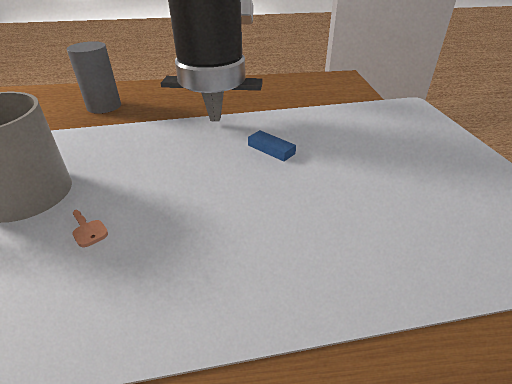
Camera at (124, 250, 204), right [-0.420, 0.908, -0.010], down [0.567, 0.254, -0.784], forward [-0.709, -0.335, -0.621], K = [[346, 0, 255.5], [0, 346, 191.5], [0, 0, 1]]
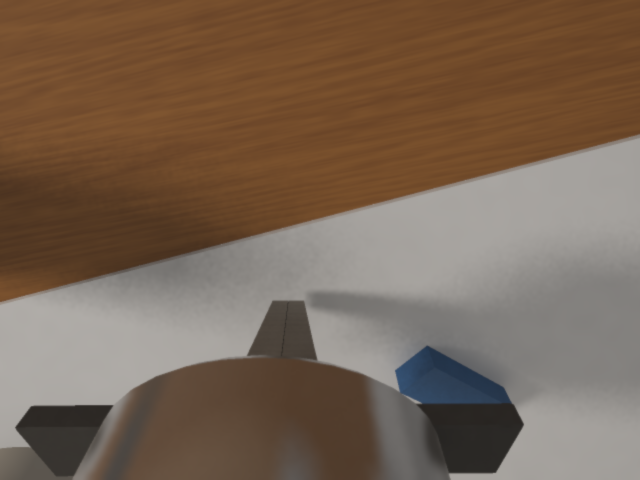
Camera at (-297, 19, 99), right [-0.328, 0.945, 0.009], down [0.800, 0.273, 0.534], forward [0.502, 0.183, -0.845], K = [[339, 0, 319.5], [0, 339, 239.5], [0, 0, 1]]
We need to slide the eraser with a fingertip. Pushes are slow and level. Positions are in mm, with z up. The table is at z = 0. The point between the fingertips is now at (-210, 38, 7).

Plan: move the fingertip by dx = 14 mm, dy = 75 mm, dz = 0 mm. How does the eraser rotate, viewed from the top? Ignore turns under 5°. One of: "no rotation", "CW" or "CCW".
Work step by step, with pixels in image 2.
The push goes from (288, 308) to (446, 372).
In image 2, it goes mostly right.
The center of mass is at (454, 389).
The push's line passes above the center of mass.
Pushing right, above the center of mass, turns it clockwise.
Answer: CW
